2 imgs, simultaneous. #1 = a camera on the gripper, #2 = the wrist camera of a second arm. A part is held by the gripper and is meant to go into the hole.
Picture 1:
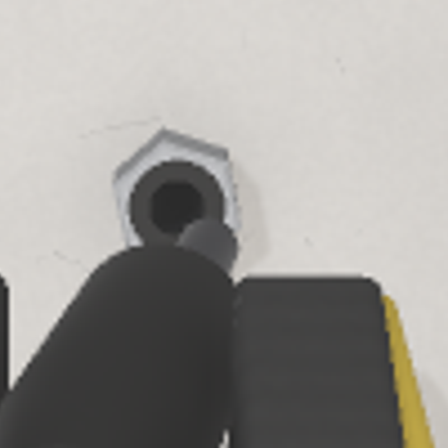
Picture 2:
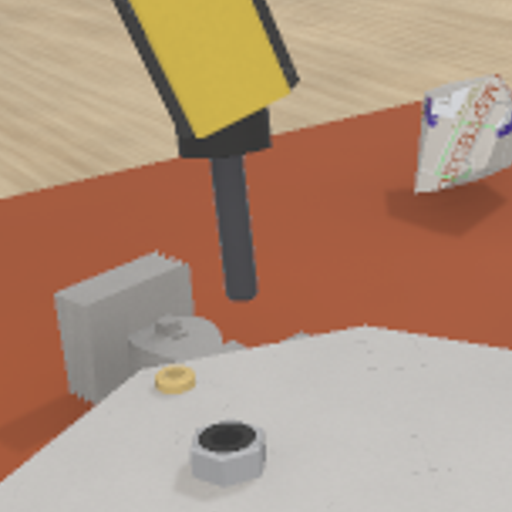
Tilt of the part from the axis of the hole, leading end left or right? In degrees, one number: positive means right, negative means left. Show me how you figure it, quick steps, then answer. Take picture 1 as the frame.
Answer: Leading end at (210, 244)
30 mm back along its center line: (120, 414)
If it were straight, that would be at (224, 417)
The difference has a component of 103.8 px left
At about 19.09 px/mm, that's 103.8 / 19.09 = 5.4 mm
Its back end leans asin(5.4 / 30) = 10° that way, so its leading end points right
Answer: 10
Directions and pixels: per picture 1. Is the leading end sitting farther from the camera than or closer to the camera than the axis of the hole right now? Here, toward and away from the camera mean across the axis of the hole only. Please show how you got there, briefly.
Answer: Picture 1: leading end at (210, 244), hole at (177, 208)
Picture 2: leading end at (242, 299), hole at (227, 437)
Let g be the gap along the axis, d the offset away from picture 1's camera, and s the offset to the right in picture 1
s ≈ 2.3 mm
In picture 1 it looks 2.5 mm out along the axis: 0.27 g + 0.96 d - 0.03 s = 2.5
In picture 2 it looks 16.5 mm out along the axis: 0.86 g - 0.1 d - 0.5 s = 16.5
Solving: g = 20.2 mm, d = -3.0 mm
Answer: closer
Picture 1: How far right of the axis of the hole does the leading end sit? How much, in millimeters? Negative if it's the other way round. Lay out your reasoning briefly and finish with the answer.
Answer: Leading end at (210, 244), hole at (177, 208)
Gap along the axis ≈ 20.2 mm
Pushed straight in, it lands at (204, 166)
Its miss has a component of 29.4 px right
Scale that way ≈ 12.91 px/mm
Offset = 29.4 / 12.91 = 2.3 mm
Answer: 2.3
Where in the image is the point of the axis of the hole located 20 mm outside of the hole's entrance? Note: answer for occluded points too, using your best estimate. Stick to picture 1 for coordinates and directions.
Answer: (179, 291)
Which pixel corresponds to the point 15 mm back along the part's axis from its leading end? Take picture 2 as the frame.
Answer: (228, 176)
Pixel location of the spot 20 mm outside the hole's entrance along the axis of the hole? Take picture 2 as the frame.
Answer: (213, 297)
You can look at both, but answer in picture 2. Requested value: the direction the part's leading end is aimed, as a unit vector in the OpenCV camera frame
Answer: [0.10, 0.94, 0.32]
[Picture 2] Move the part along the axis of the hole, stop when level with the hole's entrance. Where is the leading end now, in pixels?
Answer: (254, 441)
